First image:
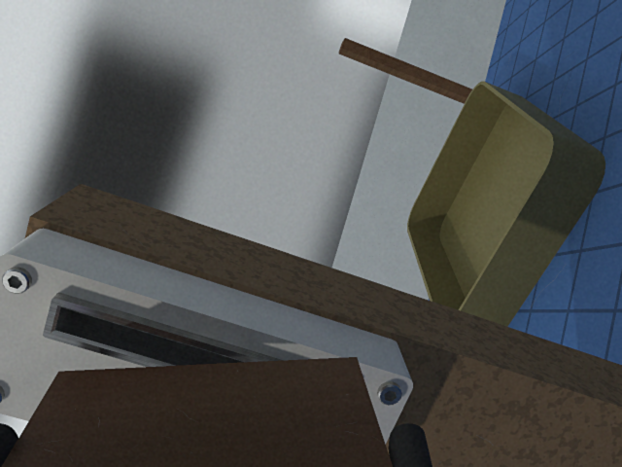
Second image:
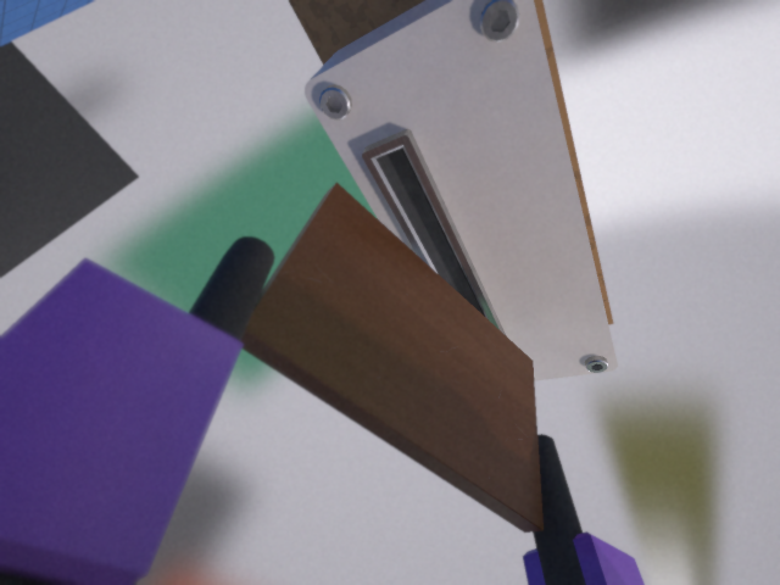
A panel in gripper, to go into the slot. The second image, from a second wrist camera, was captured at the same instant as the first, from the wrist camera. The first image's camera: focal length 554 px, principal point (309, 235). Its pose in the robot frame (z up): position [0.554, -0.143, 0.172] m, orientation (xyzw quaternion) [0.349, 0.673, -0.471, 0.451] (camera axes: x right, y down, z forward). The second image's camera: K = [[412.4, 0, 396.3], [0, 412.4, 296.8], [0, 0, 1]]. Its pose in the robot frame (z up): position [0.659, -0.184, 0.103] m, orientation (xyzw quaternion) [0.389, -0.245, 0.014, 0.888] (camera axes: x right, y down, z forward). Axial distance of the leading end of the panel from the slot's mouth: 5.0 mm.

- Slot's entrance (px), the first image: (202, 363)
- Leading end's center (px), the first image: (211, 371)
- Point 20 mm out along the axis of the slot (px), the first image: (189, 413)
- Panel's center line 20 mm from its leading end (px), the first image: (204, 426)
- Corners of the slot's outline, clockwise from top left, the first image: (59, 308), (341, 392), (332, 413), (53, 331)
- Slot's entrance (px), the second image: (452, 278)
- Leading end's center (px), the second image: (440, 286)
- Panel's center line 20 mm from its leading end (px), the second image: (429, 347)
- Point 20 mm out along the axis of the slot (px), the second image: (445, 338)
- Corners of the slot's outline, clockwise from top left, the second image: (375, 160), (402, 148), (505, 359), (485, 362)
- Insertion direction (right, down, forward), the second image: [0.17, -0.70, 0.70]
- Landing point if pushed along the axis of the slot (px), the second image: (442, 272)
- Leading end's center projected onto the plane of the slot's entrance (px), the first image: (214, 360)

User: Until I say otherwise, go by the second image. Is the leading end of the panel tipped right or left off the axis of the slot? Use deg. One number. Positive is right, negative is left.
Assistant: 1

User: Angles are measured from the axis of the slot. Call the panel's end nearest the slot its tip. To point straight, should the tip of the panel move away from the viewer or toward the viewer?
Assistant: toward

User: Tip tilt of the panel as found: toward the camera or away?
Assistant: As found, the tip is tilted 3° away from the camera.

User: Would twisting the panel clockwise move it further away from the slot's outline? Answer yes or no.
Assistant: No

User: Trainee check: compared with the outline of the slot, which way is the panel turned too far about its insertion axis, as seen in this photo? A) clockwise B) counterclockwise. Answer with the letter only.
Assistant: B

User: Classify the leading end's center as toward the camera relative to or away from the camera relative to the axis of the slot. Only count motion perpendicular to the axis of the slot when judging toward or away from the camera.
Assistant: Toward
